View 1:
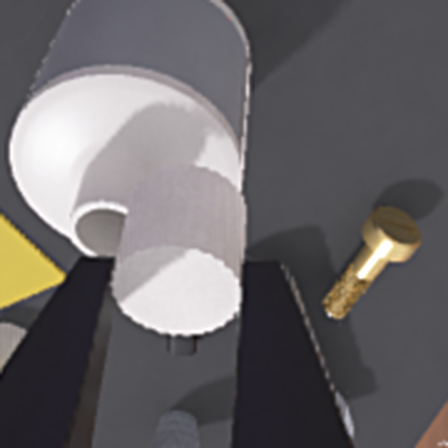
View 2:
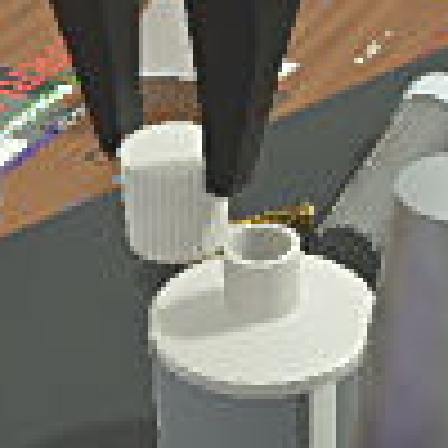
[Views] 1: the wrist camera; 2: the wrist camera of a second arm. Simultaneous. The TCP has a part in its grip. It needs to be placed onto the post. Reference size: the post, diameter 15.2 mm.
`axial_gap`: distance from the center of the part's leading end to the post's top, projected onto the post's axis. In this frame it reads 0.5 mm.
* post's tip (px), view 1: (109, 233)
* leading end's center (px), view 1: (187, 209)
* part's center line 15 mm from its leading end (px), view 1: (179, 272)
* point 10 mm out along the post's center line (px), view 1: (99, 275)
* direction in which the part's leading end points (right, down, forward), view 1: [0.01, -0.49, 0.87]
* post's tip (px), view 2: (260, 243)
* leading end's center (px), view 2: (179, 234)
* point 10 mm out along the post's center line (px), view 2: (259, 198)
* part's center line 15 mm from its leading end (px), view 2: (172, 168)
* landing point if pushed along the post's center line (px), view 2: (179, 236)
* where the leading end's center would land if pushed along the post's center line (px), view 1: (188, 207)
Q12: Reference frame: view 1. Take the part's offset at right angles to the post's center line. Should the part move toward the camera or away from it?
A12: away
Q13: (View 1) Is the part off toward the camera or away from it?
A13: toward
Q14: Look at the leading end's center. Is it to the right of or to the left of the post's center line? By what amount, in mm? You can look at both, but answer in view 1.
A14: right, 12.4 mm
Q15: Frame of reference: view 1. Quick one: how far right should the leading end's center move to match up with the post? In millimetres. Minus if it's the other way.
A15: -12.4
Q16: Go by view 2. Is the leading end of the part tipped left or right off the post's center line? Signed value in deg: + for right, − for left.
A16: 2
